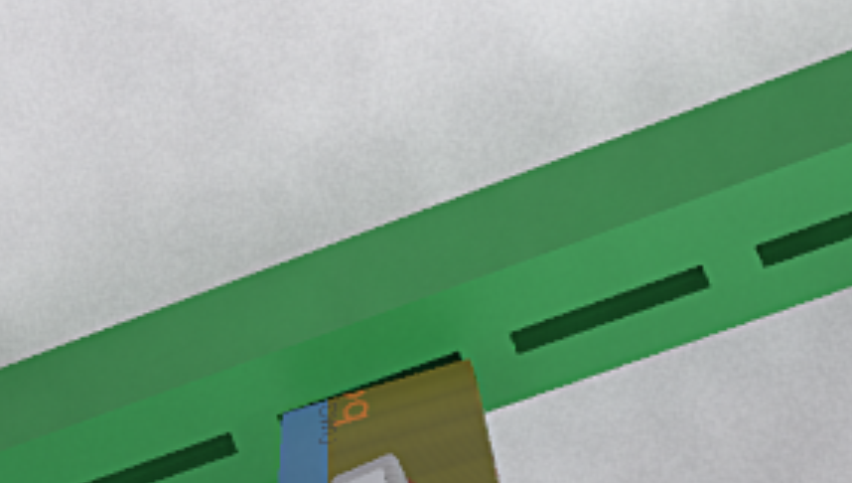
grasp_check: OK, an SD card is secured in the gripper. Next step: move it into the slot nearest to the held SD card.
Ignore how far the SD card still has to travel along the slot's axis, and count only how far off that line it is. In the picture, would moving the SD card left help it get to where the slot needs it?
Yes
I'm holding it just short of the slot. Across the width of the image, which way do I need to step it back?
To the left.
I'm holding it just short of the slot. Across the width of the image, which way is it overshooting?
To the right.
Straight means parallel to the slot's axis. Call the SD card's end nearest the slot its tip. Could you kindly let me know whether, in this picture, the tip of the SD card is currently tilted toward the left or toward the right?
The tip is tilted toward the left.
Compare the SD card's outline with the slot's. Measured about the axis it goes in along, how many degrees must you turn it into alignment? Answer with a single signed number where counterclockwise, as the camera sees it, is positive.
+3 degrees
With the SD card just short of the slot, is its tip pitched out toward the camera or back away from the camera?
Out toward the camera
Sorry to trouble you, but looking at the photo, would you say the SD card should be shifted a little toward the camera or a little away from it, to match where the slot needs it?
away
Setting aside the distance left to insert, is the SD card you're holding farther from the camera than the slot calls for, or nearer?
Nearer
